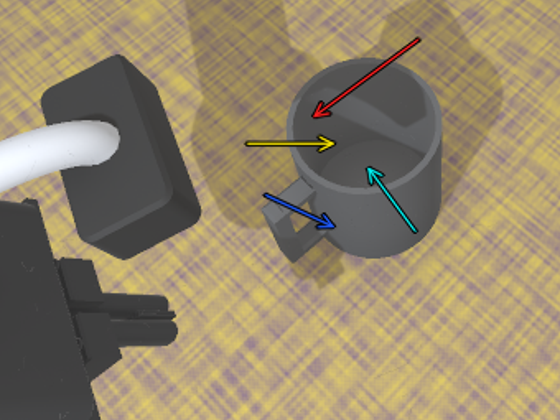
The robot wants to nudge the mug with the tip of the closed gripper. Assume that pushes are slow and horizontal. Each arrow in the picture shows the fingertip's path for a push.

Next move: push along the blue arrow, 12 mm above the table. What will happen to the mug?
It slides, and turns counterclockwise by about 20° (seen from above).

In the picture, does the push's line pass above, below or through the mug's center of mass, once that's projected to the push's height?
Below it

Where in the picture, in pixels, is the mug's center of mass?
[364, 174]
